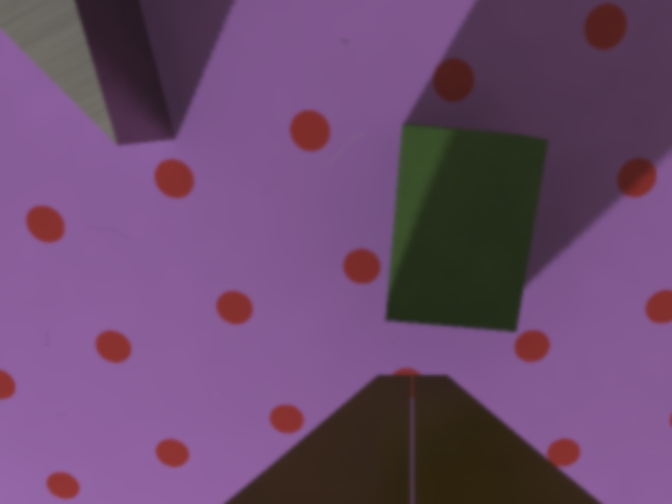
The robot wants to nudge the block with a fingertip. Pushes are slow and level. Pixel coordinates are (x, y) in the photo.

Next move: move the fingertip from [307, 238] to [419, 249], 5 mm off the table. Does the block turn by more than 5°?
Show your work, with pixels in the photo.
In the photo, it goes mostly right.
The center of mass is at [456, 220]. Projected to the push's height, it's at [454, 214].
The push's line passes below the center of mass.
Pushing right, below the center of mass, turns it counterclockwise.
Answer: Yes.
